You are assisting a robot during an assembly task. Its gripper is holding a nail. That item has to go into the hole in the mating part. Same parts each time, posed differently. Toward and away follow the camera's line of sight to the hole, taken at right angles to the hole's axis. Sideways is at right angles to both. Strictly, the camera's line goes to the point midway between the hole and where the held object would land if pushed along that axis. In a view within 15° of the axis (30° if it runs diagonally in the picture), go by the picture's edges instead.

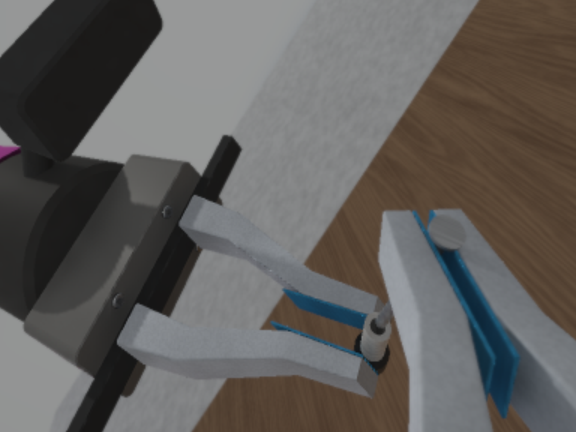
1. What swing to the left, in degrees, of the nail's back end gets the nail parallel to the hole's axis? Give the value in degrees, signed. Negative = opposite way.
7
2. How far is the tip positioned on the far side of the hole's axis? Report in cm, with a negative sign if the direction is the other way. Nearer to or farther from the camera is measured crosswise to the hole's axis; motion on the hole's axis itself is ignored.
0.0
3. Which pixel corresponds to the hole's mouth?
(377, 326)
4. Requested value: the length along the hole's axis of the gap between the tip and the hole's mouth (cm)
0.0 cm

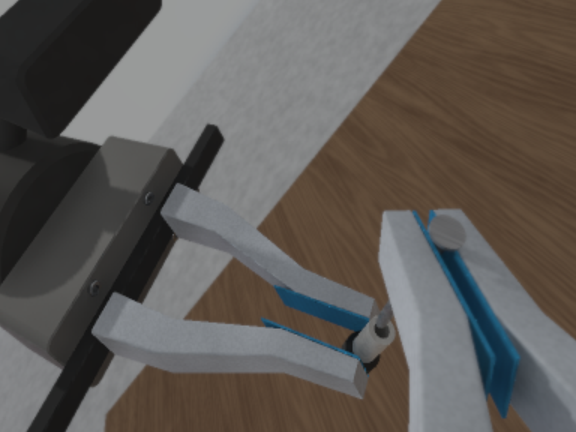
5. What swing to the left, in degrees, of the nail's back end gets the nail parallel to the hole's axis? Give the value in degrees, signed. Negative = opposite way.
-1
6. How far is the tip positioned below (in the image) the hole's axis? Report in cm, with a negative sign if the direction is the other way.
-0.1
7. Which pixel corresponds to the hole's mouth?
(381, 329)
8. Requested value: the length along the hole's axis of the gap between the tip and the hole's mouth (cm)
0.0 cm

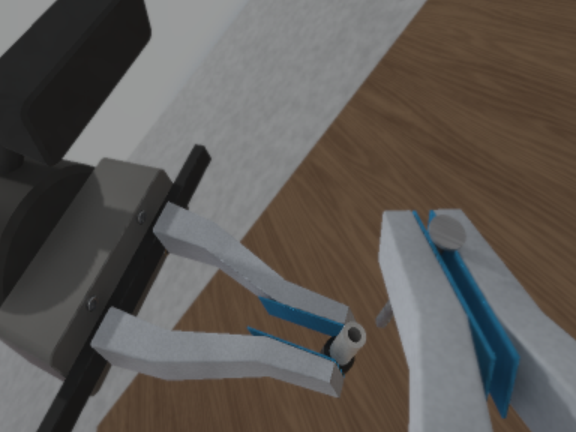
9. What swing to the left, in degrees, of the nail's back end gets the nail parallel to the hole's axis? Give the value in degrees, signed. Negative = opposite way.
-2
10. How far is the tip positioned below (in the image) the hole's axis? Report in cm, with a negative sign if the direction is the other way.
0.2
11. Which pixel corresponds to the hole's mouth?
(354, 334)
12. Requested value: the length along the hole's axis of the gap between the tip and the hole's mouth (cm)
1.9 cm
